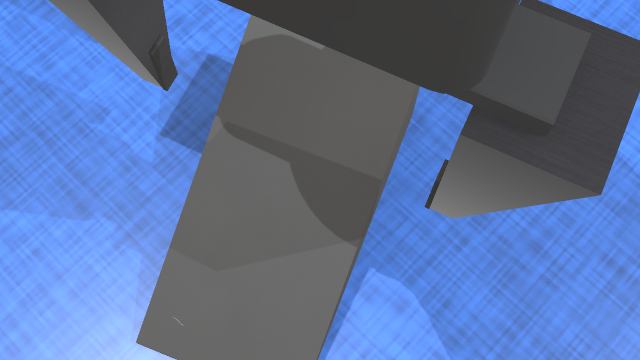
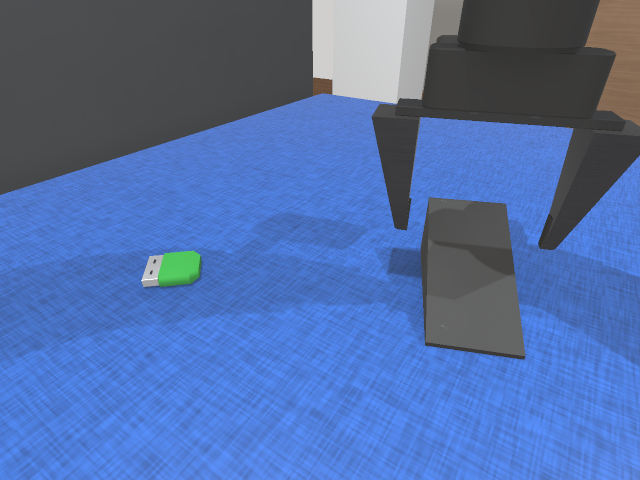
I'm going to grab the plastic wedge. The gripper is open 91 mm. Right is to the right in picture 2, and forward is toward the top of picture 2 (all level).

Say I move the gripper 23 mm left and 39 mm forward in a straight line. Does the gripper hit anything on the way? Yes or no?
Yes
